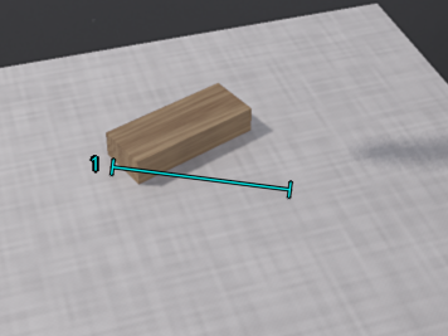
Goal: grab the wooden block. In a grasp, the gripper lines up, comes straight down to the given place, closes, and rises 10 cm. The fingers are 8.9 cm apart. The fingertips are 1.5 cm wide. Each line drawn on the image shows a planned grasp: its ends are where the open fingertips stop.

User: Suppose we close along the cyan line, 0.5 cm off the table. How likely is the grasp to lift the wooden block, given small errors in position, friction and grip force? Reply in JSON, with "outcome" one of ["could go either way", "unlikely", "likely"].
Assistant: {"outcome": "unlikely"}
